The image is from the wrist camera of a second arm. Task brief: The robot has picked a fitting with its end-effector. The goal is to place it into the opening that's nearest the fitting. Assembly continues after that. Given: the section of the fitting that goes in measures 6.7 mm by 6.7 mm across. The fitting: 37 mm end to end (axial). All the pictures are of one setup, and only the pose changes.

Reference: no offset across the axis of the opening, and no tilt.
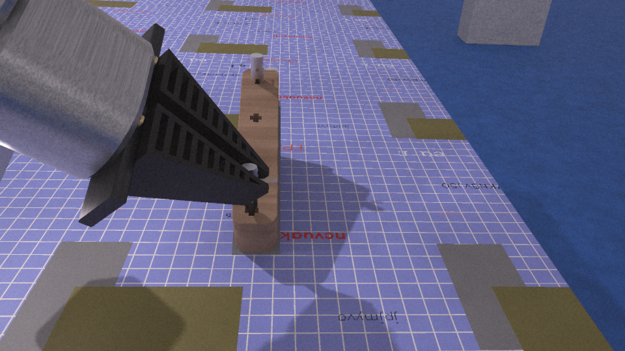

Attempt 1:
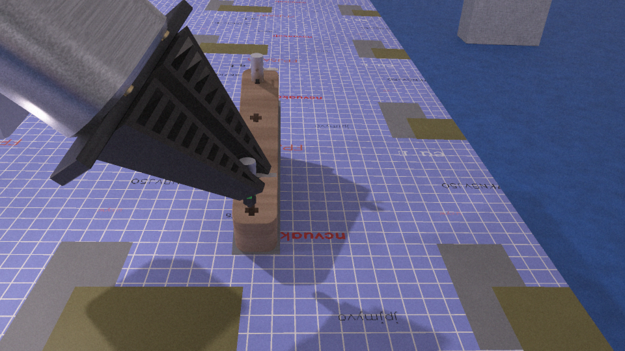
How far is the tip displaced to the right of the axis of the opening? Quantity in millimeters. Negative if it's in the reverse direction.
-0.8

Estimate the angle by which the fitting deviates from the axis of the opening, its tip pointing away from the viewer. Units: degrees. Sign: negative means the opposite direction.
0

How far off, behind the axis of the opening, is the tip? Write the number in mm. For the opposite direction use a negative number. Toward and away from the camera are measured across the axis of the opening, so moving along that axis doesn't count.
-3.3

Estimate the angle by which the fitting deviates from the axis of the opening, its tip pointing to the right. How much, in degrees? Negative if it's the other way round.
0
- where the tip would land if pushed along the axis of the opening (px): (250, 215)
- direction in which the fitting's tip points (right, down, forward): [-0.06, 0.59, 0.80]

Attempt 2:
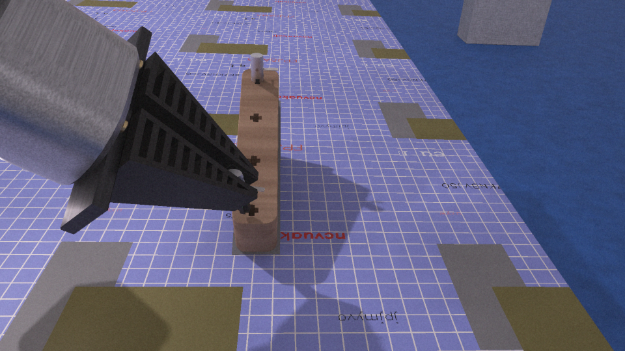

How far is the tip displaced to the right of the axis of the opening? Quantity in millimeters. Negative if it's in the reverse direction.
-3.8

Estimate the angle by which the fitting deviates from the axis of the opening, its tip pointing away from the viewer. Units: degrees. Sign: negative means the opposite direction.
2

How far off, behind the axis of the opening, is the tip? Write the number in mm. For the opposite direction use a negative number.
-2.1

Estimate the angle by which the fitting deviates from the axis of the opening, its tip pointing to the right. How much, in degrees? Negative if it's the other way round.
6
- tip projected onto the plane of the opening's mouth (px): (245, 213)
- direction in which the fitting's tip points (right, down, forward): [0.03, 0.56, 0.83]

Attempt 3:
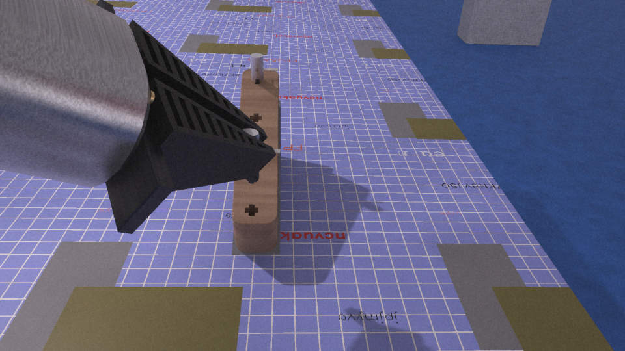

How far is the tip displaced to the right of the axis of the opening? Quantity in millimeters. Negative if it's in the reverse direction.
1.4

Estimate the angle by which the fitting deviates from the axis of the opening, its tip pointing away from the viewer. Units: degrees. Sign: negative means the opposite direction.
0

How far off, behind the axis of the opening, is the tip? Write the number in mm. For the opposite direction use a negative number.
0.2

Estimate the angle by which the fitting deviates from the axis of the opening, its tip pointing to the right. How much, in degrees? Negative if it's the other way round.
0
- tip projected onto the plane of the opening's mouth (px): (254, 209)
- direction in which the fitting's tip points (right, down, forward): [-0.06, 0.59, 0.80]

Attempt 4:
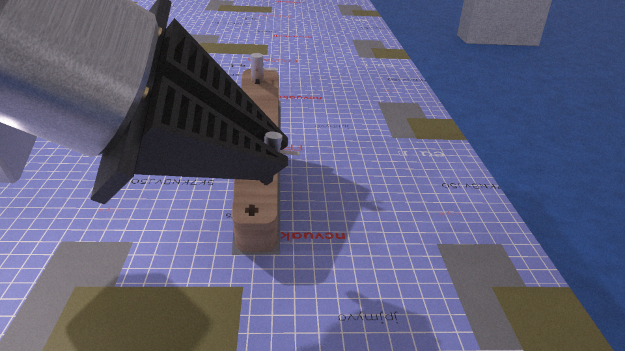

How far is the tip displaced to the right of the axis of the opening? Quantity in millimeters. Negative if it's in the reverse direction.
8.2

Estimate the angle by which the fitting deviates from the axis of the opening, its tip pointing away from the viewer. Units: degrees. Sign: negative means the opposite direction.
-1

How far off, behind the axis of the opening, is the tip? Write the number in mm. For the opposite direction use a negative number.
5.2

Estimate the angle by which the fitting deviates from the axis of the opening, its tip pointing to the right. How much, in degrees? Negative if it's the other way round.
-7
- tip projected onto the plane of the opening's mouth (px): (266, 201)
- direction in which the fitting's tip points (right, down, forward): [-0.18, 0.61, 0.77]

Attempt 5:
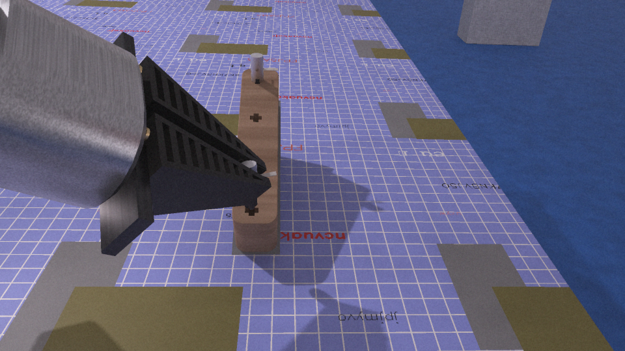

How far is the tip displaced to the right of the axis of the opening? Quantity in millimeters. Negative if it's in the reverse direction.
-0.4

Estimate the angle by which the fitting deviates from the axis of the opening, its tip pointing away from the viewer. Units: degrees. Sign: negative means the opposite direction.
0

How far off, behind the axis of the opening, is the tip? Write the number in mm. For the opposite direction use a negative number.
-3.2

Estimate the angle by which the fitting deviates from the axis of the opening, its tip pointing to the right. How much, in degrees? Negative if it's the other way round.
0
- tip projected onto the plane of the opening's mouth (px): (251, 215)
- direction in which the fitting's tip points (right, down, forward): [-0.06, 0.59, 0.80]

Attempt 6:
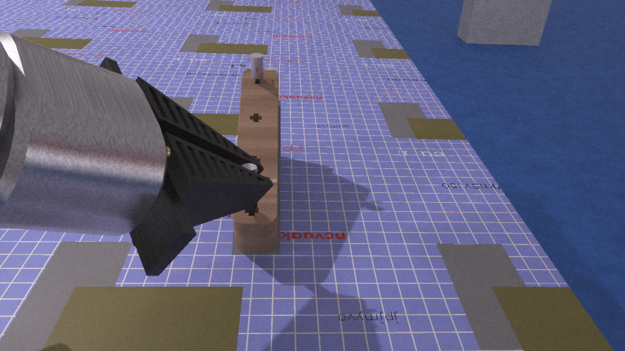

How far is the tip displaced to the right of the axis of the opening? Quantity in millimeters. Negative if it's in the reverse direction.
-0.1

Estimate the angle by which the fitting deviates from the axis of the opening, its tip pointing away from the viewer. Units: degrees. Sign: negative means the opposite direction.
0

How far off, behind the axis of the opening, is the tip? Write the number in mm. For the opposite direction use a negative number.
-0.1

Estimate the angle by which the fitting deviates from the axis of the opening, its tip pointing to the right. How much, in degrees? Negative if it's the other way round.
0
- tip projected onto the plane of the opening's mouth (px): (251, 210)
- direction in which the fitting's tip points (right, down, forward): [-0.06, 0.59, 0.80]

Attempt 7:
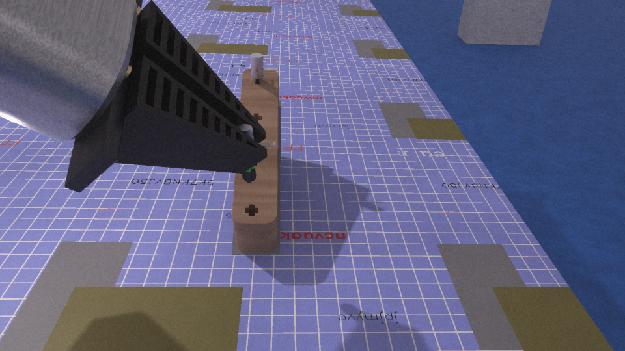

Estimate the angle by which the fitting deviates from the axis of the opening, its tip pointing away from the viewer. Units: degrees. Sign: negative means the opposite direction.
-5

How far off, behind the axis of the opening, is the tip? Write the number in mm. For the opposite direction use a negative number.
2.0

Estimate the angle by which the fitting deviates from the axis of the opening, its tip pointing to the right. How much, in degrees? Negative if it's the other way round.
2
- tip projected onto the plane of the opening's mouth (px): (251, 207)
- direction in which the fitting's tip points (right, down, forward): [-0.01, 0.66, 0.75]
